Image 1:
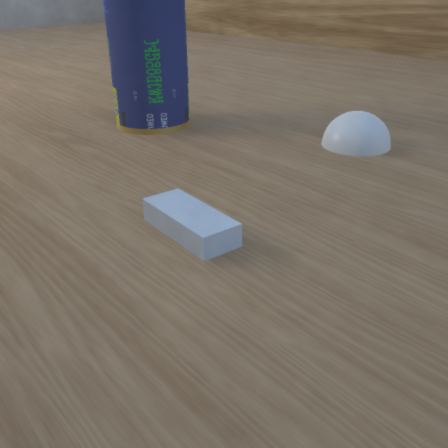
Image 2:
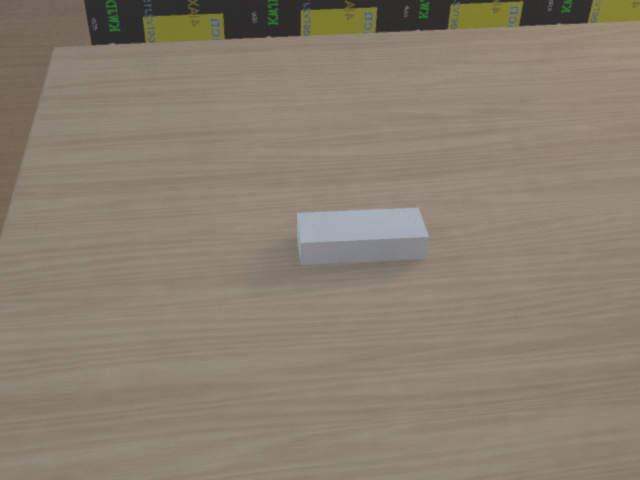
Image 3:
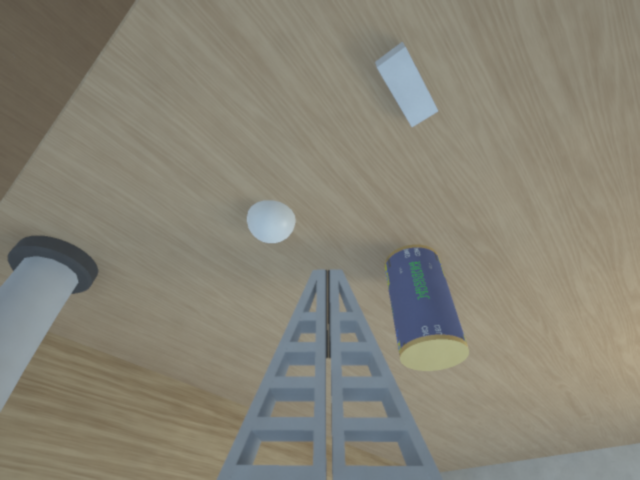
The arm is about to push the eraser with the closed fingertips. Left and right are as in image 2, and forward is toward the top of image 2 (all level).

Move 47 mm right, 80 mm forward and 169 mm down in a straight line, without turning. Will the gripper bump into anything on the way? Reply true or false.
false
